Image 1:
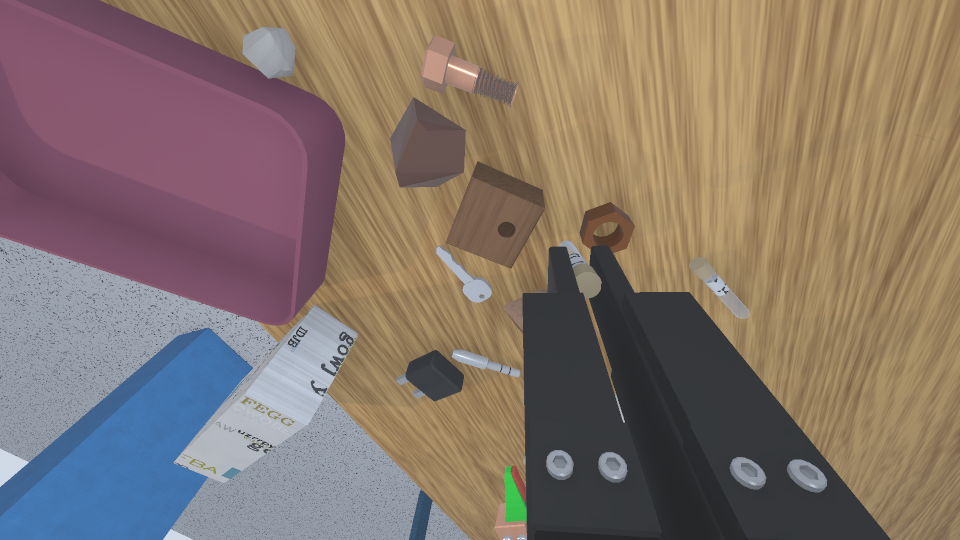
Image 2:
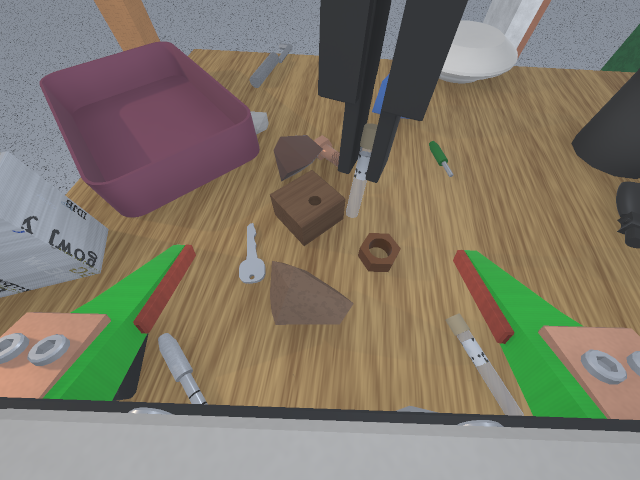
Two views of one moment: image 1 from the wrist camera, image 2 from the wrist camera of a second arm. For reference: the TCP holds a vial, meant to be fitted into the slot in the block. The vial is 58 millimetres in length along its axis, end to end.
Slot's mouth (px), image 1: (506, 230)
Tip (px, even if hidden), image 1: (566, 248)
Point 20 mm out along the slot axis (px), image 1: (505, 249)
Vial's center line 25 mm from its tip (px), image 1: (573, 260)
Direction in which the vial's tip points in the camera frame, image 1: [0.10, -0.28, 0.95]
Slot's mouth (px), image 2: (314, 200)
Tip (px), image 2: (351, 214)
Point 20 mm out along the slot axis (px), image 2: (314, 181)
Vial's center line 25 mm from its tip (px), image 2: (359, 182)
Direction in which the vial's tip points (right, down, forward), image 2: [-0.12, 0.74, 0.66]
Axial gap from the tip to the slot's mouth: 7.4 mm
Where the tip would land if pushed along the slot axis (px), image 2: (350, 220)
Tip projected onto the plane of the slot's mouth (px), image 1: (564, 240)
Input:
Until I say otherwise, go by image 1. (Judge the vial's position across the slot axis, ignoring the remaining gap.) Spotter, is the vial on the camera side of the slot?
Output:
No
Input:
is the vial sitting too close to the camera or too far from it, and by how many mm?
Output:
too far from the camera, 9.5 mm
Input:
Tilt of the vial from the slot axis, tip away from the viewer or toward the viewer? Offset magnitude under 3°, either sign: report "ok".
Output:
Away
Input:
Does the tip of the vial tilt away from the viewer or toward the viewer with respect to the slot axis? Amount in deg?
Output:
18° away
